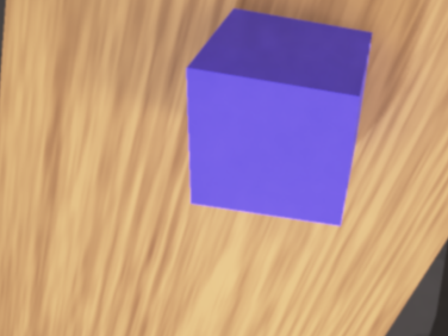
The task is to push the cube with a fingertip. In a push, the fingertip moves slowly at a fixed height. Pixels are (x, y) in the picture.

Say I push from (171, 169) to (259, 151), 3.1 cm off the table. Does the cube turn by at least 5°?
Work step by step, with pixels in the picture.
In the picture, it goes mostly right.
The center of mass is at (285, 114).
The push's line passes below the center of mass.
Pushing right, below the center of mass, turns it counterclockwise.
Answer: Yes.
